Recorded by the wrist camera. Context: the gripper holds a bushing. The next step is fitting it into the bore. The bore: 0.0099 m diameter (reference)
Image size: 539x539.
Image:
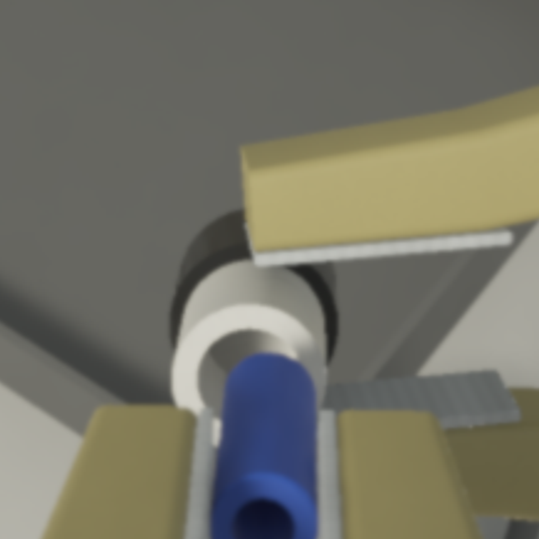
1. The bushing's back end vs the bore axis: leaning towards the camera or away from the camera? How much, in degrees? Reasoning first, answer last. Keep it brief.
If it were straight, the bushing would be seen about 18° from end-on
It's seen about 18° from end-on
Its back end leans 18 - 18 = 0°
Final answer: 0°
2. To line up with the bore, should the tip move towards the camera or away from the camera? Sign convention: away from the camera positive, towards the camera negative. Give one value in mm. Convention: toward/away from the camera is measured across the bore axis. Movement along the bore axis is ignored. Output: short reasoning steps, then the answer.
Tip at [270, 396], bore at [249, 379]
Gap along the axis ≈ 8.2 mm
Pushed straight in, it lands at [271, 369]
Its miss has a component of 11.8 px towards the camera
Scale that way ≈ 10.39 px/mm
Offset = 11.8 / 10.39 = 1.1 mm
Final answer: 1.1
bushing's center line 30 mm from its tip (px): [263, 521]
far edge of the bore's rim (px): [246, 430]
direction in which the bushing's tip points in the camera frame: [-0.01, -0.15, 0.99]
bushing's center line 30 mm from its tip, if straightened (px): [263, 521]
